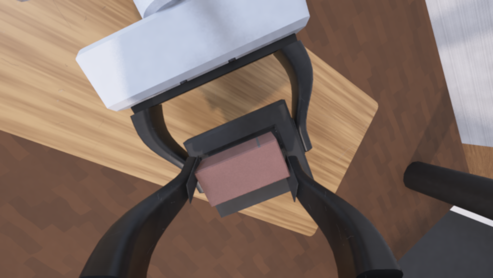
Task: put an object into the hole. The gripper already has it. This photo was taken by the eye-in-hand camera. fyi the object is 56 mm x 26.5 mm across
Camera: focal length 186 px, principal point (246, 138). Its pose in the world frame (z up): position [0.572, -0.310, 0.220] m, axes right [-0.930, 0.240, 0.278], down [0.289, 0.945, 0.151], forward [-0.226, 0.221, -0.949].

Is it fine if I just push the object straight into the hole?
Yes. It's lined up and straight, so push it straight in.
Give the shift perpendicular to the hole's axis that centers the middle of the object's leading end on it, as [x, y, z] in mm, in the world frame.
[-0.9, 2.6, 0.2]
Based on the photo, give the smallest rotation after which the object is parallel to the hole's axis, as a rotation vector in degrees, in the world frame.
[0, 0, 0]
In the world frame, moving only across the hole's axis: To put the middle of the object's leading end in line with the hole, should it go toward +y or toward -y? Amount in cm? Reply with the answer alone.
0.3 cm +y
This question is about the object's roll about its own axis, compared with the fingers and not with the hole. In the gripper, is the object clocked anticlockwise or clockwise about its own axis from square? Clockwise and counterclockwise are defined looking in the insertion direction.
Anticlockwise
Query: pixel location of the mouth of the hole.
(244, 162)
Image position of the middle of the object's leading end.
(242, 161)
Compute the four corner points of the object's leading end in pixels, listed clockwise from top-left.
(203, 160), (269, 132), (281, 161), (217, 187)
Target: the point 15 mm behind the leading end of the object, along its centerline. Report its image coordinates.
(242, 168)
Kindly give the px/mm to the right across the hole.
1.3
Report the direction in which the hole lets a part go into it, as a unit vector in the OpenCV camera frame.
[-0.02, -0.22, 0.97]
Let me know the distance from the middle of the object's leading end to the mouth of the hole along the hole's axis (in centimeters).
0.3
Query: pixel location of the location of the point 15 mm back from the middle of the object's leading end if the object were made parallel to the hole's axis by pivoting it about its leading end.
(242, 168)
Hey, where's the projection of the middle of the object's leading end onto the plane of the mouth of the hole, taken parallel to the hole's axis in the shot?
(242, 159)
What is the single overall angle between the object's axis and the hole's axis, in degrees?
0
